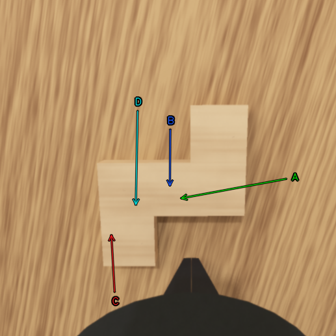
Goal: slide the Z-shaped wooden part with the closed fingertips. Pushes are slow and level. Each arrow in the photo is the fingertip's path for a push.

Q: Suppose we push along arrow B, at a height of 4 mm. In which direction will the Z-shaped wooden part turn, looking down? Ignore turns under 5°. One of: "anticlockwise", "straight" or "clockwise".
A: straight
